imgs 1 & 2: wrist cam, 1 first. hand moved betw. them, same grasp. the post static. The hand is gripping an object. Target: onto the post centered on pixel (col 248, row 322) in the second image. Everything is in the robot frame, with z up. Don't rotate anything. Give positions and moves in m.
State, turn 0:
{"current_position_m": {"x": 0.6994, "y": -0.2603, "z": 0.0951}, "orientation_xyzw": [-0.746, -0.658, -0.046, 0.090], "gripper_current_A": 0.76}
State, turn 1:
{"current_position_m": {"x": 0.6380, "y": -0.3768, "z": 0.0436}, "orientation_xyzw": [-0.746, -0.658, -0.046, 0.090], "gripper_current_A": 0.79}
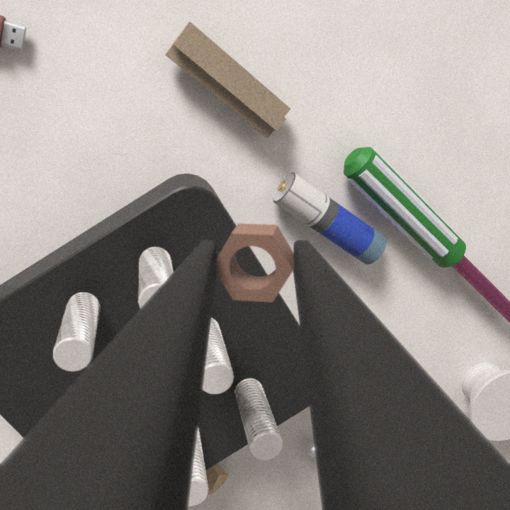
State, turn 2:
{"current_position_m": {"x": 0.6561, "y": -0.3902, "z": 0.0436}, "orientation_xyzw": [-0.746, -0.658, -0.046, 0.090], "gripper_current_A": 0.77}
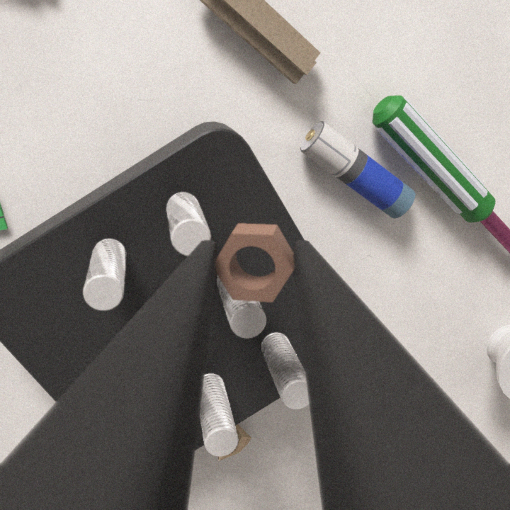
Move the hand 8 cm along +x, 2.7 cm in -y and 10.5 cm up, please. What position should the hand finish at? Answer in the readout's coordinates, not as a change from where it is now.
{"x": 0.7361, "y": -0.4172, "z": 0.1486}
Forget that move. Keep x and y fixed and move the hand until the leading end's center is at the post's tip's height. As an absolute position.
{"x": 0.6561, "y": -0.3902, "z": 0.0328}
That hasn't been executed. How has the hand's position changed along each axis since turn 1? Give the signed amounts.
{"x": 0.0181, "y": -0.0134, "z": 0.0000}
